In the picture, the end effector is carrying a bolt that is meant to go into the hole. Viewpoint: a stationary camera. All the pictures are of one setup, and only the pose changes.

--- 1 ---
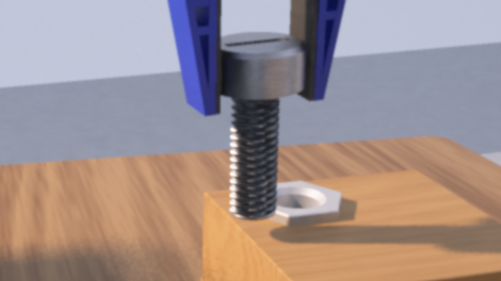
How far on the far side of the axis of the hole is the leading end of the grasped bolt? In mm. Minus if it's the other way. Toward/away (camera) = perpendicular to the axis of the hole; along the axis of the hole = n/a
-27
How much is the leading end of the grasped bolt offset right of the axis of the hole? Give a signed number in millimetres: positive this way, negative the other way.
-14
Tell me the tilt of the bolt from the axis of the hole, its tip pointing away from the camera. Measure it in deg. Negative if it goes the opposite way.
+1
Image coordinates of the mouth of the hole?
(295, 197)
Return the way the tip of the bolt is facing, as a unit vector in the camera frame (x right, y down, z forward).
[0.05, 0.90, 0.44]

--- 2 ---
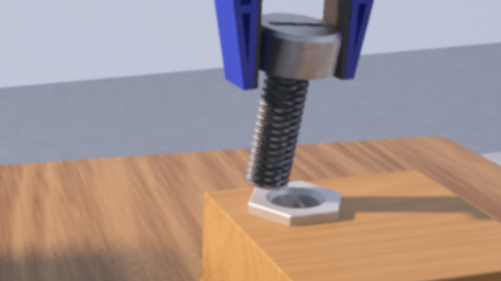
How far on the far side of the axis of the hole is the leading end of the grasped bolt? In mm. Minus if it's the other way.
+1
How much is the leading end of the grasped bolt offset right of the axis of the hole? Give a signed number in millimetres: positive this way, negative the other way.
-11
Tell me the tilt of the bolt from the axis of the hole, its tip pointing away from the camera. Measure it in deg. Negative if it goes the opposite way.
+2
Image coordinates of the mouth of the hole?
(295, 197)
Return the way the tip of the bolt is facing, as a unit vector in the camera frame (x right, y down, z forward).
[-0.10, 0.87, 0.48]

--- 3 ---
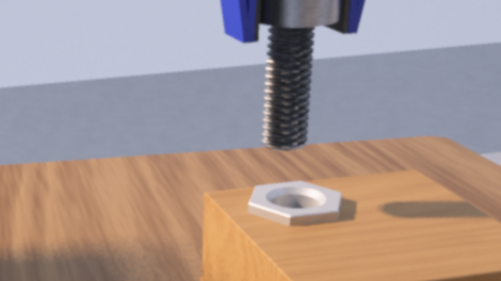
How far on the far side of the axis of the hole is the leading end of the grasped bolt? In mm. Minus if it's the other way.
-4
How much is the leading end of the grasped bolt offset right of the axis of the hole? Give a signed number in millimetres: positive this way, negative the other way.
-5
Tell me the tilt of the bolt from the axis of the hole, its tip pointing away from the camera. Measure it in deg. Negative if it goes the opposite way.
0
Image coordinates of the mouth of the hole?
(295, 197)
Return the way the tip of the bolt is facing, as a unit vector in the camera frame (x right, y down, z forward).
[0.02, 0.90, 0.43]

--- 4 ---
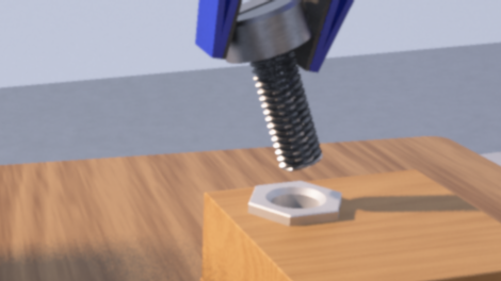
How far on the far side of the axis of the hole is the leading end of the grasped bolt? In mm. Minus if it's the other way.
+2
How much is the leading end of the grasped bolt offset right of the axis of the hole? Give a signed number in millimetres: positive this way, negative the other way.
+1
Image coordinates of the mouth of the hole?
(295, 197)
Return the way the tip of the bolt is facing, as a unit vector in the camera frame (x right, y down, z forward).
[0.33, 0.86, 0.38]

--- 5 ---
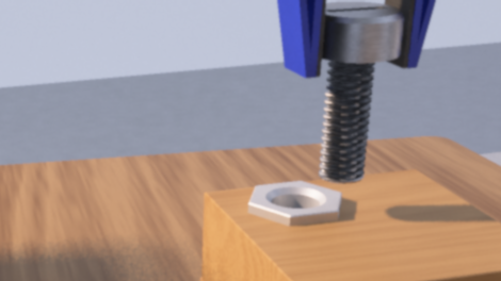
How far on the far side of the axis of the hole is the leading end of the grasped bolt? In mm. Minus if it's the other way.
-4
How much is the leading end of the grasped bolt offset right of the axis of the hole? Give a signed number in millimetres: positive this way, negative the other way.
+15
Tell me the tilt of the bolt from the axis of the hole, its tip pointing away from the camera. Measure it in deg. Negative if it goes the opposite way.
0
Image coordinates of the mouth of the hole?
(295, 197)
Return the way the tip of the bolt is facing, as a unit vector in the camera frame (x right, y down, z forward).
[0.01, 0.91, 0.42]

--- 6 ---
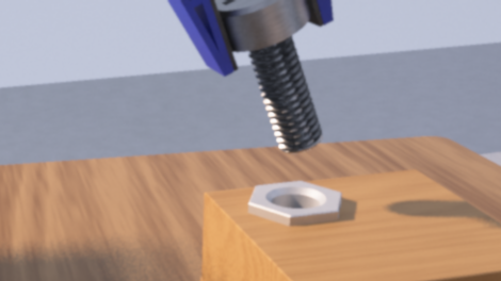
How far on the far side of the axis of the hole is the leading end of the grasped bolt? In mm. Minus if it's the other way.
-2
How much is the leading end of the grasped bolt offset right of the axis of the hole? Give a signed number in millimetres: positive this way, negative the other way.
+1
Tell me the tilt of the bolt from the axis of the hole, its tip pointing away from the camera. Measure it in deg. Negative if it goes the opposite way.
+10
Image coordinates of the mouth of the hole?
(295, 197)
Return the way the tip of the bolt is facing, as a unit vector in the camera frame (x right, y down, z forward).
[0.37, 0.79, 0.49]

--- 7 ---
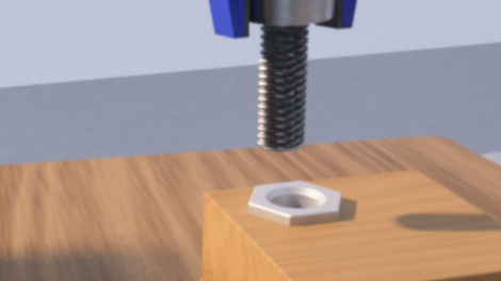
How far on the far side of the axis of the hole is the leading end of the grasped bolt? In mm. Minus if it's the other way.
-16
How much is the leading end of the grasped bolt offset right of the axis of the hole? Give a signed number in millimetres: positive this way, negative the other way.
-6
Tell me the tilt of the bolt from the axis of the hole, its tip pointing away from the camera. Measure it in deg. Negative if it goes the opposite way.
+1
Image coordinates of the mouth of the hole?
(295, 197)
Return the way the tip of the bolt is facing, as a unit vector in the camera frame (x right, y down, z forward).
[0.05, 0.90, 0.44]

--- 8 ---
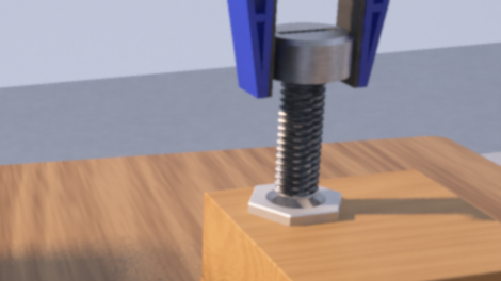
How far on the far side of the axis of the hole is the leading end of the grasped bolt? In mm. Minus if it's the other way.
0
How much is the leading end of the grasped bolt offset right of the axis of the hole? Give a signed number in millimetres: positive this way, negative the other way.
0
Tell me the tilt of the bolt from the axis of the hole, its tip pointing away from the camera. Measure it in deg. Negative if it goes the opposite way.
0
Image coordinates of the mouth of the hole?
(295, 197)
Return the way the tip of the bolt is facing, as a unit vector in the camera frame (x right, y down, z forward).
[0.02, 0.90, 0.43]
